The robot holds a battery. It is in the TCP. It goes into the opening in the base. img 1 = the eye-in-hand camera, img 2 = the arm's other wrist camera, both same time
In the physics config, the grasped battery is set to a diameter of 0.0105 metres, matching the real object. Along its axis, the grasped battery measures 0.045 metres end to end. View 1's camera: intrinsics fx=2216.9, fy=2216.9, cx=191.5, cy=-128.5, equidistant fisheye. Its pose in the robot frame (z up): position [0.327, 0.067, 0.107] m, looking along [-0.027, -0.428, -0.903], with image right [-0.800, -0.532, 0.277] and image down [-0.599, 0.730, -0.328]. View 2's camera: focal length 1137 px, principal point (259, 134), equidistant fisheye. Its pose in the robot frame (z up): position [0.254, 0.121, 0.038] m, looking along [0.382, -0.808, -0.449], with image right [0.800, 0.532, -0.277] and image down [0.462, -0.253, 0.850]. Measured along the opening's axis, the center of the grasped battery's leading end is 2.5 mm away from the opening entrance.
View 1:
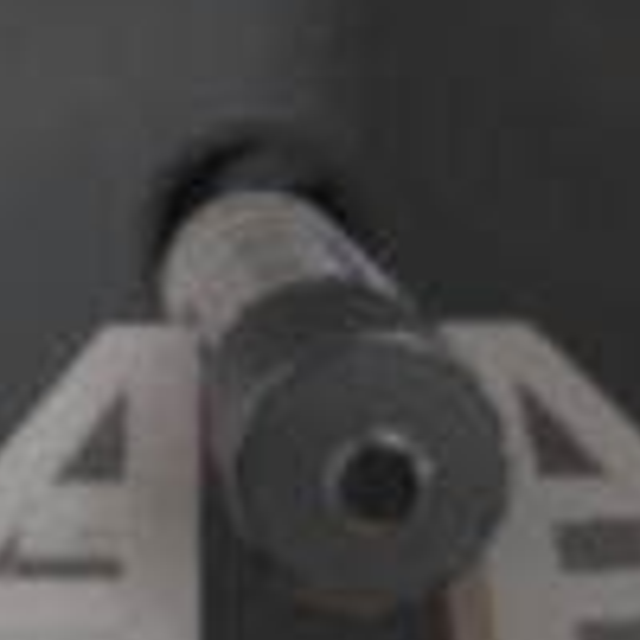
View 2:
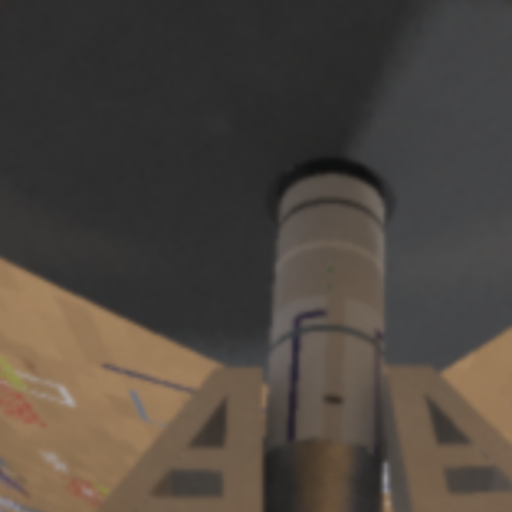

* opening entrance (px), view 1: (255, 240)
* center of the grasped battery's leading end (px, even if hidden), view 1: (257, 283)
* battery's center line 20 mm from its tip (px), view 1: (298, 351)
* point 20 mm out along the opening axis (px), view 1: (292, 296)
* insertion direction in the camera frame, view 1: [-0.06, 0.03, 1.00]
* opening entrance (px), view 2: (330, 203)
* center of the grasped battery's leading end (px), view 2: (332, 207)
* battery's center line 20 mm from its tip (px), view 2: (326, 370)
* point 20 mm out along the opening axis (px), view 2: (326, 361)
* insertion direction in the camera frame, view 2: [0.06, -0.69, 0.72]
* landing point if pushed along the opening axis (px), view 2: (332, 189)
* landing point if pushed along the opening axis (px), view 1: (253, 276)
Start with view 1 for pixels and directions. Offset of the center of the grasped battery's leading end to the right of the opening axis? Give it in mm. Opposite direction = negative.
-0.1
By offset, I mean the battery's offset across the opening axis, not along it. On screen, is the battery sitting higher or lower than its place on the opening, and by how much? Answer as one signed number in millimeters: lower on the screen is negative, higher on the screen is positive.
-2.1 mm
